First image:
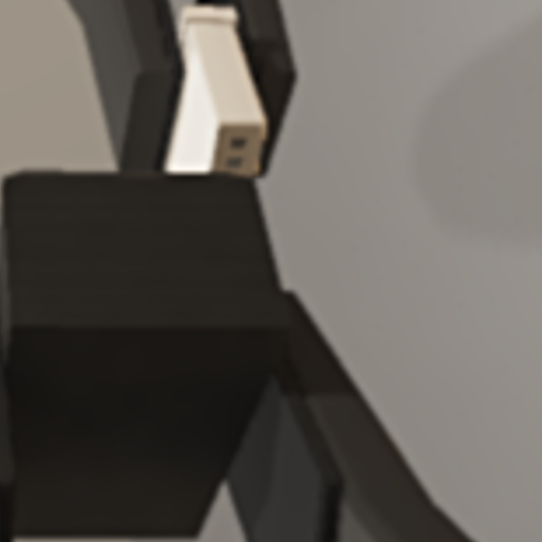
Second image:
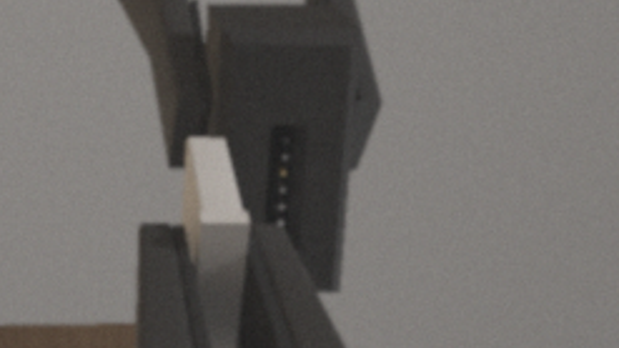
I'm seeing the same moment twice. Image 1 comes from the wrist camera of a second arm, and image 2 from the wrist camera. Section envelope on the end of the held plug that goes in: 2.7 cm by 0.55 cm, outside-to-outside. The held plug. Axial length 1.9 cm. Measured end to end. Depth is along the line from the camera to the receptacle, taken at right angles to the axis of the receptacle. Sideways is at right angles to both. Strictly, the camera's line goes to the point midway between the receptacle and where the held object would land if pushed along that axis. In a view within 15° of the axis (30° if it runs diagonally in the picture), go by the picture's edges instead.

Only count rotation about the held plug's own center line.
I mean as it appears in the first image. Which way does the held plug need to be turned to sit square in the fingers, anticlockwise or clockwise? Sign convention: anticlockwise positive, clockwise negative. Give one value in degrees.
0.1

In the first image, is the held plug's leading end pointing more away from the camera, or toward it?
Toward

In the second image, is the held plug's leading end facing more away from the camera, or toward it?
Away

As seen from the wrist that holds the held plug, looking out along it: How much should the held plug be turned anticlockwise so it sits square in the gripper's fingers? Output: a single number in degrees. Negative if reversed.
-0.1
